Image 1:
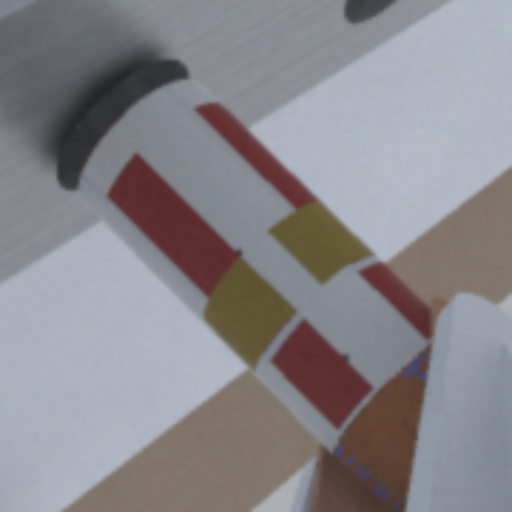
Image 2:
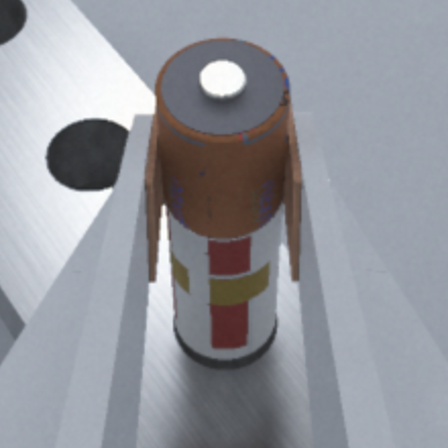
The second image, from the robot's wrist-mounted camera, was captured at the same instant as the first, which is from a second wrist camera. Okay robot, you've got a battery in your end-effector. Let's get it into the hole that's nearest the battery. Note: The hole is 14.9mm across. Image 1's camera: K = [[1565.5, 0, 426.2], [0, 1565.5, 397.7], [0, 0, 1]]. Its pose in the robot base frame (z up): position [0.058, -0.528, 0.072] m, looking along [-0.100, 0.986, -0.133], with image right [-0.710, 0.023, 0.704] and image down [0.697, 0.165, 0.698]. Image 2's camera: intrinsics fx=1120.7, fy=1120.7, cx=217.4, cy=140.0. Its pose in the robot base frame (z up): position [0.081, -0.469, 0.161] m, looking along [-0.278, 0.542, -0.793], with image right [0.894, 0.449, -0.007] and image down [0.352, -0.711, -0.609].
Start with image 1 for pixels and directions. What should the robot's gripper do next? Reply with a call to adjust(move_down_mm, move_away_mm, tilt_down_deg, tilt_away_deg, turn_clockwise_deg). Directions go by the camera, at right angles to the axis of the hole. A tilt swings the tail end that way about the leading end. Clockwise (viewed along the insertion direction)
adjust(0.1, -0.2, 0, 0, 0)
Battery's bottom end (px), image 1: (139, 140)
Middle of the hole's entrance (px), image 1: (124, 126)
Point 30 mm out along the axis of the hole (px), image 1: (369, 370)
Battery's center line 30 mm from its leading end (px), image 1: (385, 384)
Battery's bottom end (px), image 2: (225, 314)
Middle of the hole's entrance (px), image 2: (225, 321)
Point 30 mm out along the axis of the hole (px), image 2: (224, 202)
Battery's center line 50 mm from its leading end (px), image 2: (222, 85)
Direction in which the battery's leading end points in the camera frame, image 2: [0.01, 0.60, 0.80]
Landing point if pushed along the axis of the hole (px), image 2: (225, 320)
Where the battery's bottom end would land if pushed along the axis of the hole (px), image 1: (125, 126)
